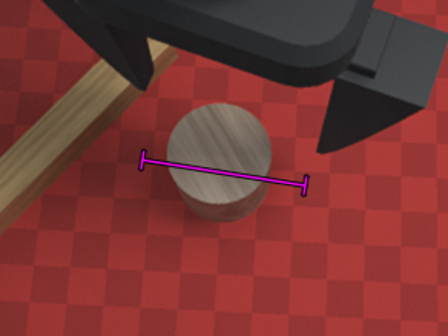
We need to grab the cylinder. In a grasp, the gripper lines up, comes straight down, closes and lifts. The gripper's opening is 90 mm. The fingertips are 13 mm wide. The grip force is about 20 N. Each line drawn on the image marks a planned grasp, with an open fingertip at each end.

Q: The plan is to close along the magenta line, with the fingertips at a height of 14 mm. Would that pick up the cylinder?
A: Yes.
